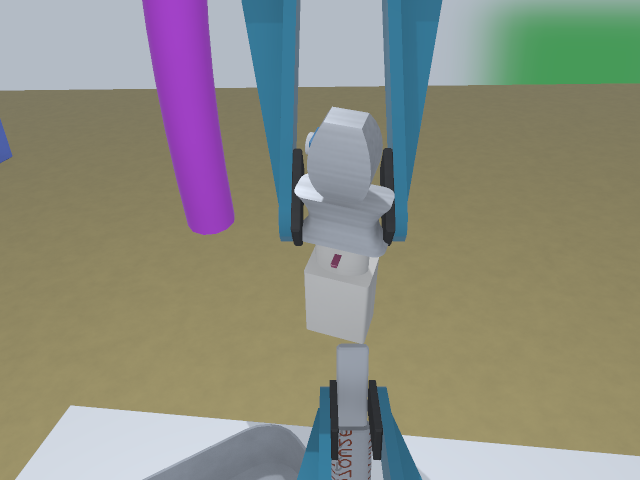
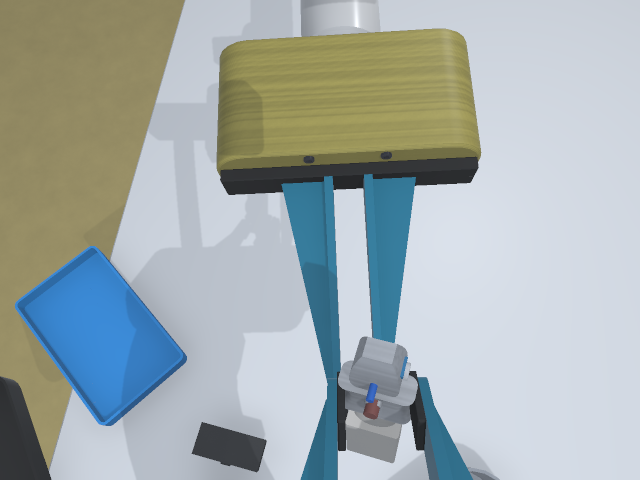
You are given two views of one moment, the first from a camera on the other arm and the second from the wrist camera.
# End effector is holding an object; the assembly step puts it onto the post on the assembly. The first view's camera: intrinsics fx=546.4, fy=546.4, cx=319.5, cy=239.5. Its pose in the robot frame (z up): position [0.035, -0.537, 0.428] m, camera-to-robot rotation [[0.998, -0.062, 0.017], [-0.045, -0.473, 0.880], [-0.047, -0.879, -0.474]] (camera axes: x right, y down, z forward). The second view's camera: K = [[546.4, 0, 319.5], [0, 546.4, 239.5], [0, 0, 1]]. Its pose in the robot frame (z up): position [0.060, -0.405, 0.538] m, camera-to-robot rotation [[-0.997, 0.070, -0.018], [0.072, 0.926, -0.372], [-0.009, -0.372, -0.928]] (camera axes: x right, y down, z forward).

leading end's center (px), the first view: (340, 321)
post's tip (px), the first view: (352, 345)
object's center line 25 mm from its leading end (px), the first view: (341, 263)
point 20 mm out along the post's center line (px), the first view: (353, 282)
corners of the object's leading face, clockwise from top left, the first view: (318, 299), (373, 313), (363, 345), (305, 329)
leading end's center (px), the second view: (373, 440)
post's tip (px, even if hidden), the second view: (362, 444)
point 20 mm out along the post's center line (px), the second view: (363, 458)
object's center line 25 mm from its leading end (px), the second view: (375, 414)
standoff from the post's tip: 9.0 mm
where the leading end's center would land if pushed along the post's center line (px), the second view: (372, 435)
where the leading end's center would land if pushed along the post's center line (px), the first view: (339, 350)
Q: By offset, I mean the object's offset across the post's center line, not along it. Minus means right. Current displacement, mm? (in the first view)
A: 3.8 mm
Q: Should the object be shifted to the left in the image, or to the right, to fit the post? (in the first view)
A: It should be shifted to the right.
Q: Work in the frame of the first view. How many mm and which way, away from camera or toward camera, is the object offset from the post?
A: 3.3 mm toward the camera.
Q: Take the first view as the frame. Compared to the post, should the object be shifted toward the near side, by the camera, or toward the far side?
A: Toward the far side, 3.3 mm.
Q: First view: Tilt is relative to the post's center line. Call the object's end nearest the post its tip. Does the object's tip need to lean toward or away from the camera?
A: It needs to lean toward the camera.
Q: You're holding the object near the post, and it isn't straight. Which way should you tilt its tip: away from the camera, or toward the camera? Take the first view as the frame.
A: toward
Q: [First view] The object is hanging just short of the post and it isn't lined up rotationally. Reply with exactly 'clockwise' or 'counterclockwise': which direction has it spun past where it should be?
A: clockwise
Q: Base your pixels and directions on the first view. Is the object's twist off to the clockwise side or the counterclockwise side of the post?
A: clockwise
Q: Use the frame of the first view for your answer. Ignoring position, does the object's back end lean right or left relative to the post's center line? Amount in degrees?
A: 1 deg right
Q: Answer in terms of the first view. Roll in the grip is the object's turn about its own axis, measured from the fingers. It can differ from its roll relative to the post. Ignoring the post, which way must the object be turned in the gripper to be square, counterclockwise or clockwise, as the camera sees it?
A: It must be turned counterclockwise in the gripper.
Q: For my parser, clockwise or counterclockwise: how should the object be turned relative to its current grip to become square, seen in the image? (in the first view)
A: counterclockwise
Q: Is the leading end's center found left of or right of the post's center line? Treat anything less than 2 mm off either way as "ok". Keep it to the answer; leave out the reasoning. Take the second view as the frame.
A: right
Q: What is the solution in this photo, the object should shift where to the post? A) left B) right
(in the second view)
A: A
